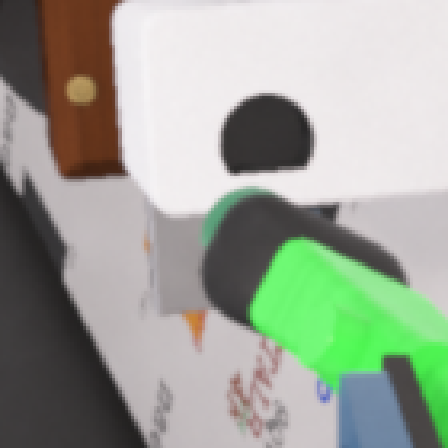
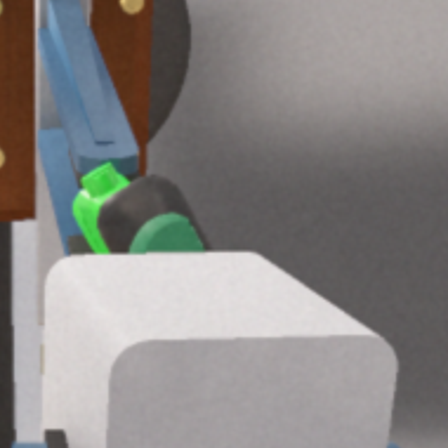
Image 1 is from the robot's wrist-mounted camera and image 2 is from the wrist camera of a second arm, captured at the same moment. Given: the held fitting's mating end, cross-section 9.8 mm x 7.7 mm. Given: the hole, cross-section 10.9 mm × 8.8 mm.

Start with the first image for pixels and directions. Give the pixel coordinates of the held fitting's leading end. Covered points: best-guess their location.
(247,234)

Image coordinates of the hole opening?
(266,142)

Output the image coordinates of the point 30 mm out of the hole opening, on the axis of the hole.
(323,179)

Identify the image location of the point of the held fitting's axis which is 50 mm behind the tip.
(441,394)

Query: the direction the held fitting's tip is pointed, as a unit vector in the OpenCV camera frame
[-0.27, -0.34, 0.90]

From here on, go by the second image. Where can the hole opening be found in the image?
(189,381)

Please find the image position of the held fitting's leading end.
(183,260)

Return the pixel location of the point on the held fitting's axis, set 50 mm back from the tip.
(125,229)

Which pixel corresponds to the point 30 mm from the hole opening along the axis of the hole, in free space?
(125,309)

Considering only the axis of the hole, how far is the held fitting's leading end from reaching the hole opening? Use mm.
25.3 mm

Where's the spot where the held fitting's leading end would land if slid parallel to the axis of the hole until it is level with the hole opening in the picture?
(247,314)

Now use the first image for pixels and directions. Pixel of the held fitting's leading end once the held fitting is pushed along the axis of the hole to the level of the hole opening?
(209,196)

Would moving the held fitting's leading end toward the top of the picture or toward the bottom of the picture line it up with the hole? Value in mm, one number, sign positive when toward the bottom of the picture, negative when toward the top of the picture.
-5.9

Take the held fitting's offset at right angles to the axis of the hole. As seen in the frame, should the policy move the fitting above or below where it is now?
Above

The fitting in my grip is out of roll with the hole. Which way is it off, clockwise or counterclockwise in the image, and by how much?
Clockwise, by 30.6°.

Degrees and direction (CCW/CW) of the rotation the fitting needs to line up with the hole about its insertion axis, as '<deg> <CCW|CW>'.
30.6 CCW

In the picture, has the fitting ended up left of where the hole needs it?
Yes

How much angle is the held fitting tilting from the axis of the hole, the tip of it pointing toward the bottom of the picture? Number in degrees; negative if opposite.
-4.3

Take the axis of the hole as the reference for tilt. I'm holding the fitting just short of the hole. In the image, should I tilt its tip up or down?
Down

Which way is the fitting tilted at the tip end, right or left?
Left

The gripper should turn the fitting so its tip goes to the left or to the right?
So the tip goes to the right.

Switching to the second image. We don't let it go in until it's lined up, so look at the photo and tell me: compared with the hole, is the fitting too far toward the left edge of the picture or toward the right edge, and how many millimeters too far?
Toward the right edge, 5.4 mm
